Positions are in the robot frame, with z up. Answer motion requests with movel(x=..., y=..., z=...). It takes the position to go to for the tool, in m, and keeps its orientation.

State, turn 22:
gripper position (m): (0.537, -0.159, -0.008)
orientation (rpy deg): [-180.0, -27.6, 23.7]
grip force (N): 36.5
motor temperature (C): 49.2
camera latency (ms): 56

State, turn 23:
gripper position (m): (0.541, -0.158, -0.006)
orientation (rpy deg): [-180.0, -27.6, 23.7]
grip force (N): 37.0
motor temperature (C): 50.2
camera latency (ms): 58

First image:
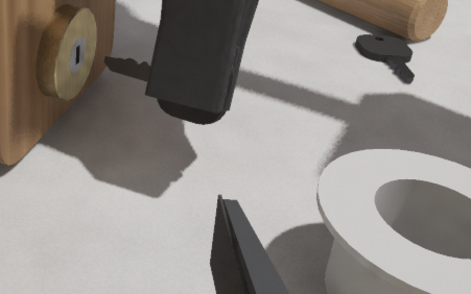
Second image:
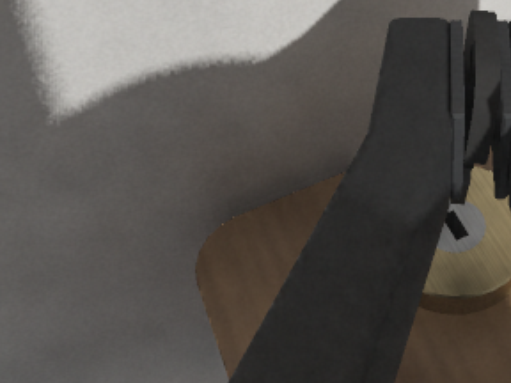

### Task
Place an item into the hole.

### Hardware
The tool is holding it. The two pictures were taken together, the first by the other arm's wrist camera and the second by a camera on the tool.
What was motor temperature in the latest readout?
50.2 C

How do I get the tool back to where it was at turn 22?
movel(x=0.537, y=-0.159, z=-0.008)

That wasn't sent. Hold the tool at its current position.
movel(x=0.541, y=-0.158, z=-0.006)
